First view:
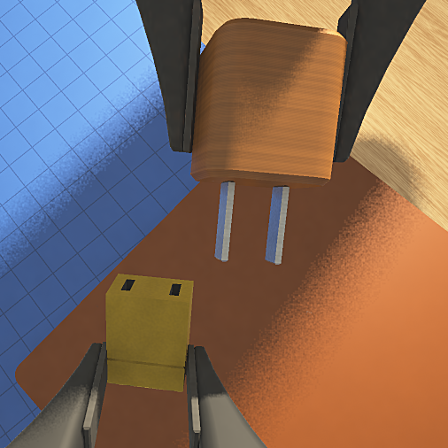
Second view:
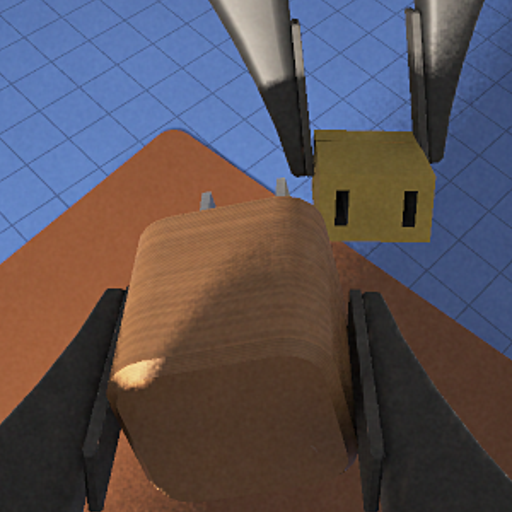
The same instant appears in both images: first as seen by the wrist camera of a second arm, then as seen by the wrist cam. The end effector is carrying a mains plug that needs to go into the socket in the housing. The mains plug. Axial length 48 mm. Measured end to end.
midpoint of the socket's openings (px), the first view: (151, 287)
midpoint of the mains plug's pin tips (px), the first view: (246, 261)
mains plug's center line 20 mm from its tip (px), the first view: (255, 175)
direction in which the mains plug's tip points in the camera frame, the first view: [-0.07, 0.99, 0.15]
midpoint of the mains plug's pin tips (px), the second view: (248, 198)
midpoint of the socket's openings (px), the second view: (375, 208)
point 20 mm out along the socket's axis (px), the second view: (389, 256)
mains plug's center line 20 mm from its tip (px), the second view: (244, 278)
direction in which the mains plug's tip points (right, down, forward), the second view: [-0.03, -0.55, 0.84]
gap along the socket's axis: 12 mm
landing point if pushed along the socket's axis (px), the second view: (250, 173)
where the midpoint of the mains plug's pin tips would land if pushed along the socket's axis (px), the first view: (241, 307)
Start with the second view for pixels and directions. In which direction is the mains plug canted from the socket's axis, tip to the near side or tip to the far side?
near side
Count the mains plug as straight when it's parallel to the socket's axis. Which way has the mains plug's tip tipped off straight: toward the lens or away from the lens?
Toward the lens, by 14°.
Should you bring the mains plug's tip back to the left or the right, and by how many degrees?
The left, 2°
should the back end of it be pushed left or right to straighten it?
right
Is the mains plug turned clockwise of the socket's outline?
No.
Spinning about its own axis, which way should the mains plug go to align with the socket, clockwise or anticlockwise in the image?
It should go clockwise.
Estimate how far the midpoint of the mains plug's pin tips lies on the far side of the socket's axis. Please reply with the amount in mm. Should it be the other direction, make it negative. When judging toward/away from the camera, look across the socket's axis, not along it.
-10
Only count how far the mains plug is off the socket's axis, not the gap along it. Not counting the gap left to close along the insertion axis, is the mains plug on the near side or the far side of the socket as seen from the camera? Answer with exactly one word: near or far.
near
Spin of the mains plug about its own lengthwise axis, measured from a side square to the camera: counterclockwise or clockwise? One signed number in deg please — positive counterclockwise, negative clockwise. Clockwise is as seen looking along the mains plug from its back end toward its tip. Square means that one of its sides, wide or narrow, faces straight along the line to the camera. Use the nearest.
17
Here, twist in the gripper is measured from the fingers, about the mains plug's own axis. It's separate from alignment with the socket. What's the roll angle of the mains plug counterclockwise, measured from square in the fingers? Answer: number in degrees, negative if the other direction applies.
14
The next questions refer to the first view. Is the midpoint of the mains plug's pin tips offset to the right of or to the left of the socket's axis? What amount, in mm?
23 mm right
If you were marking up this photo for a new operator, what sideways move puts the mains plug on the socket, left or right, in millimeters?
Left, 23 mm
